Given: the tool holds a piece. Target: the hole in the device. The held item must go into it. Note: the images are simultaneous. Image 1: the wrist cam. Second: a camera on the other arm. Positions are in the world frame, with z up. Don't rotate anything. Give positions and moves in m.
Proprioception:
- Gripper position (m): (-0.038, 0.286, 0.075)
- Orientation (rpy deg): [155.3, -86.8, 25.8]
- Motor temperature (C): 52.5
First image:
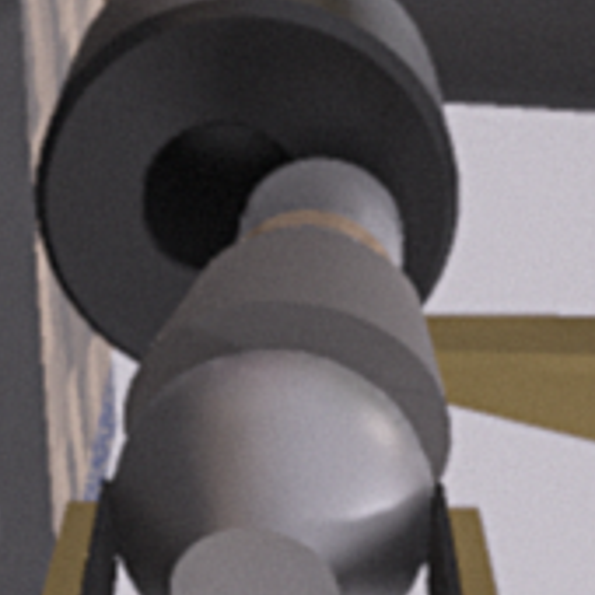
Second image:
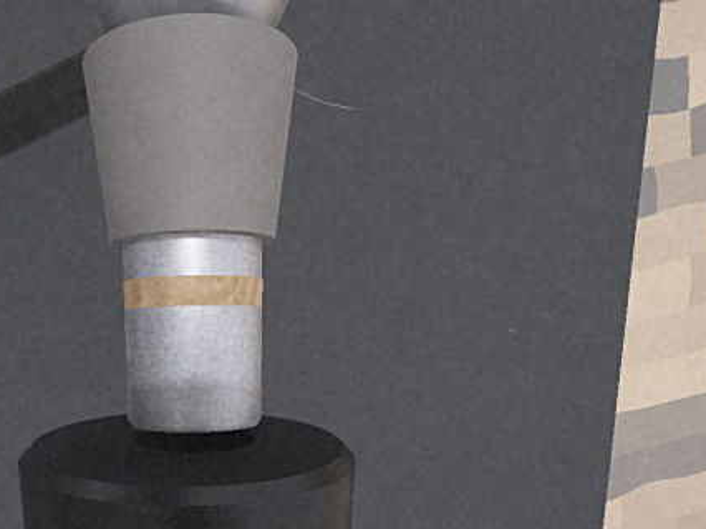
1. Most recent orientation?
[155.3, -86.8, 25.8]
